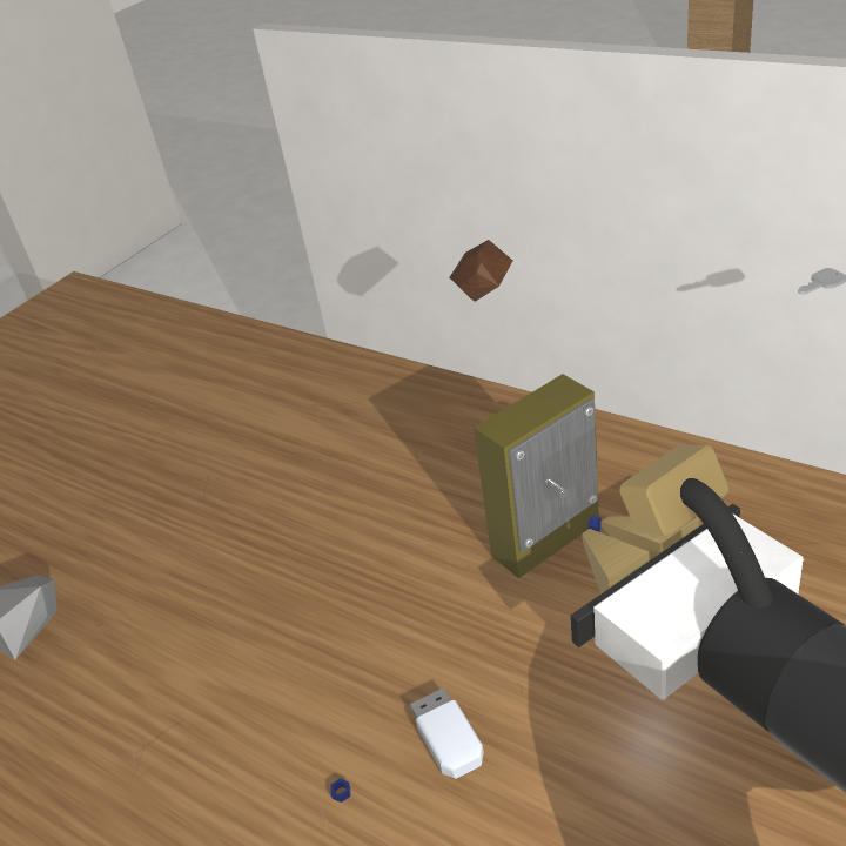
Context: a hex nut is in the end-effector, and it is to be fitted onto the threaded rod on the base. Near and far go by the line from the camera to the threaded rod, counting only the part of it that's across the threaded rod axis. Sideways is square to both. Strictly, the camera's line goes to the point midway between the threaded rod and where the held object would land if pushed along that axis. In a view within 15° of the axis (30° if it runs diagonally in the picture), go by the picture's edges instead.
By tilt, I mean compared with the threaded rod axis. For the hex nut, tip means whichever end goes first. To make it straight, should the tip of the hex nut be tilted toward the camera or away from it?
The tip should be tilted 14° away from the camera.

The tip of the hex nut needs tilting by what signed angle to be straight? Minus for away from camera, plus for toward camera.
-14°

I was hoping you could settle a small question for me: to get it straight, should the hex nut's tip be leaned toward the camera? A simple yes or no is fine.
No

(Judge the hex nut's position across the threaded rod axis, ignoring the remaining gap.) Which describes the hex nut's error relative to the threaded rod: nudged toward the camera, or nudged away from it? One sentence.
It's nudged away from the camera.

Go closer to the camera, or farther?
Closer.

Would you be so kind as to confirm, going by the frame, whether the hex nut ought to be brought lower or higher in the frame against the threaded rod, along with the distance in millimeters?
Higher, 5.6 mm

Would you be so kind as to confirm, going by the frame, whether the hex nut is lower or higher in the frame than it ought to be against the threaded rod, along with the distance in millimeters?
Lower, 5.6 mm

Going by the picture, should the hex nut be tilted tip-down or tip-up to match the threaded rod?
tip-up
